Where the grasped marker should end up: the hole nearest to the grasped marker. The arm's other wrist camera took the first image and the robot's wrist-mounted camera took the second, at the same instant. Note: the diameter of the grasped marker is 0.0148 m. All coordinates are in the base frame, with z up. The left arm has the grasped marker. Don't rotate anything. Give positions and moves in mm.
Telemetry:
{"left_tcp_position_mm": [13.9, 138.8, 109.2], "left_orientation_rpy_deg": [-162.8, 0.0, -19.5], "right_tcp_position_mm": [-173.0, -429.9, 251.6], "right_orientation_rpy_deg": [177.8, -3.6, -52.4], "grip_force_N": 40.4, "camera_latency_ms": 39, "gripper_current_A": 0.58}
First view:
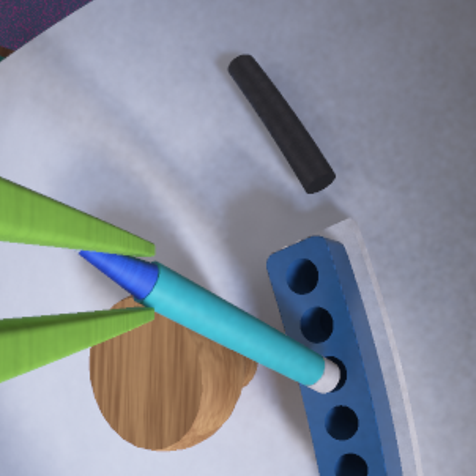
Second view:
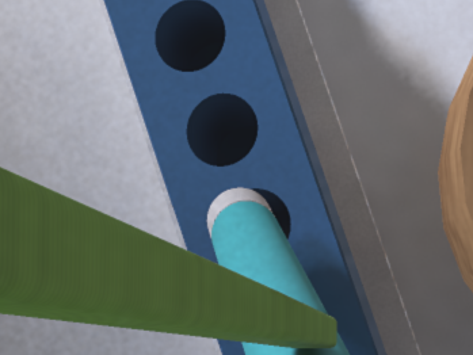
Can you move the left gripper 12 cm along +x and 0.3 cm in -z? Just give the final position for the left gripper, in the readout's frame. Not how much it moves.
[133.9, 138.8, 106.2]
